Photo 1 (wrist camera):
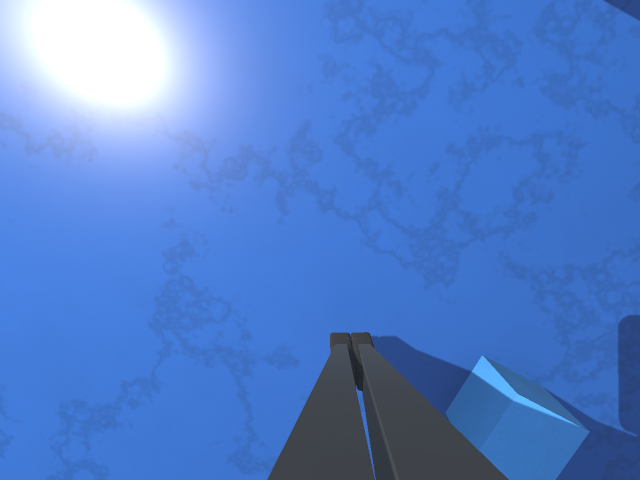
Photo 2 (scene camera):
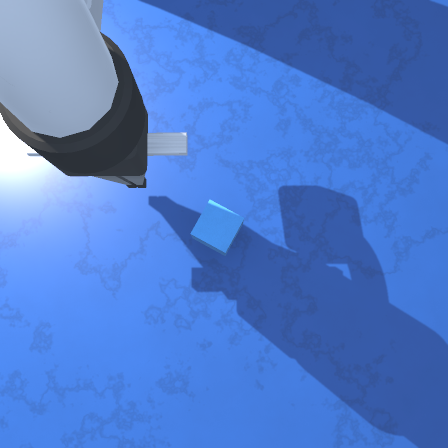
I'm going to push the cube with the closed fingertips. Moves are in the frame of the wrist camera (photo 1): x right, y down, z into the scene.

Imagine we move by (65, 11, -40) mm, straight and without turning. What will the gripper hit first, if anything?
Nothing

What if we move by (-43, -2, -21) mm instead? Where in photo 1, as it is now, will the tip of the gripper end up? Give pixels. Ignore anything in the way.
(222, 350)
